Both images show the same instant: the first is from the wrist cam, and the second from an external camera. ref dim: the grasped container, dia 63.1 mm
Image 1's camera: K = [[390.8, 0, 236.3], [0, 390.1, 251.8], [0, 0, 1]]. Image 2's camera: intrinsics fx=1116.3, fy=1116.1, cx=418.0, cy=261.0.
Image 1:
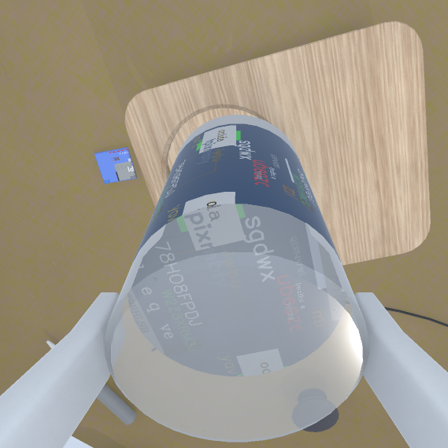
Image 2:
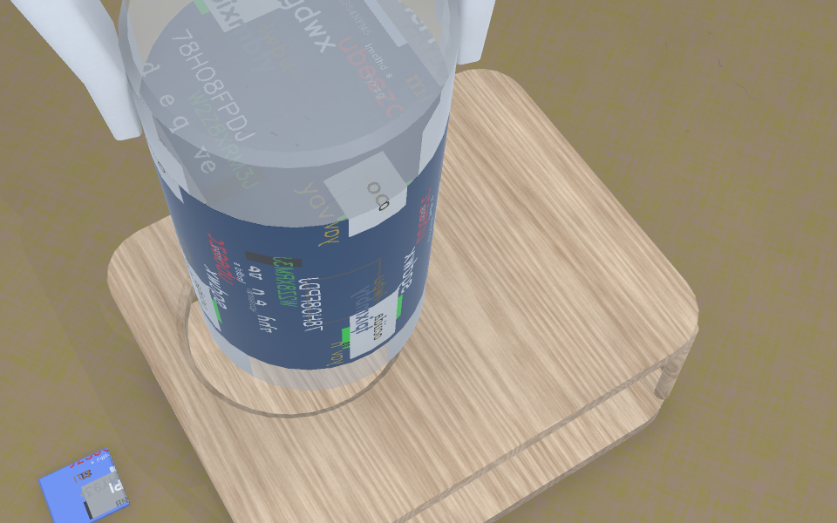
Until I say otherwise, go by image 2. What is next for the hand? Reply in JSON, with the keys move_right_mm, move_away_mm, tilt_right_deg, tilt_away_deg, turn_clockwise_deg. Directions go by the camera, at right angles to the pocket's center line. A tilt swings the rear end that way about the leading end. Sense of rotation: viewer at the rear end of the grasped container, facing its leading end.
{"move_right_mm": -6.5, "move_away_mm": -0.3, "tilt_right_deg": -3, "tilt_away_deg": 5, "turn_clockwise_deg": 0}
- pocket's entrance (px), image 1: (225, 173)
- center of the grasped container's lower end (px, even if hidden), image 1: (237, 178)
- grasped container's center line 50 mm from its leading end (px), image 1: (237, 225)
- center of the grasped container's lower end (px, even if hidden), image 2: (313, 286)
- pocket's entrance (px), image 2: (294, 308)
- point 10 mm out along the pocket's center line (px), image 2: (290, 291)
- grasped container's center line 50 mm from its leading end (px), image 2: (305, 202)
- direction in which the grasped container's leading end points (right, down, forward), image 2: [-0.05, 0.43, 0.90]
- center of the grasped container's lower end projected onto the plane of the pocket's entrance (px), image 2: (316, 302)
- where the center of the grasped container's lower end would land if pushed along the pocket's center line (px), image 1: (238, 173)
